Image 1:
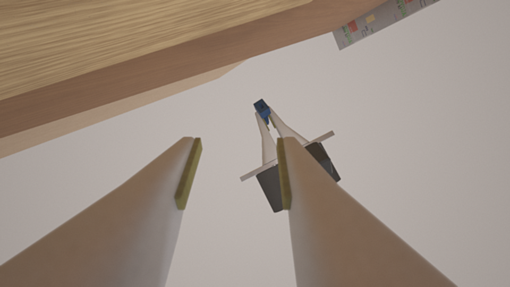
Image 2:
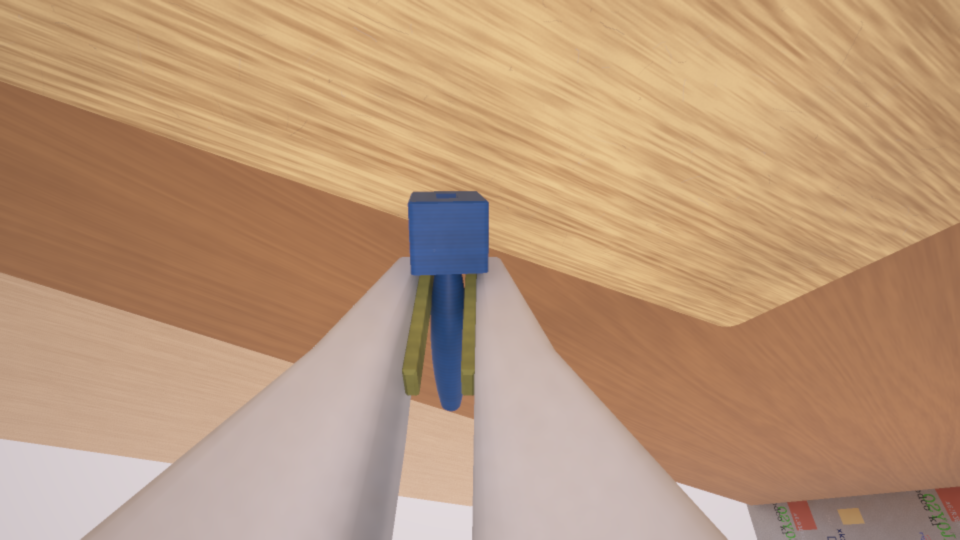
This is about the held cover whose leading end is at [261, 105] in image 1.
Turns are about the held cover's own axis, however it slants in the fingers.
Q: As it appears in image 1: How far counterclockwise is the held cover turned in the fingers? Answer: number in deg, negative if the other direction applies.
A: 7
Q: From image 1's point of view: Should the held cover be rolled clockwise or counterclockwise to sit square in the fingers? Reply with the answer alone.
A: clockwise
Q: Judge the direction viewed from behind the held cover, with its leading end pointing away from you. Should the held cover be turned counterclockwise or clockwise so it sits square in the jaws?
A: counterclockwise
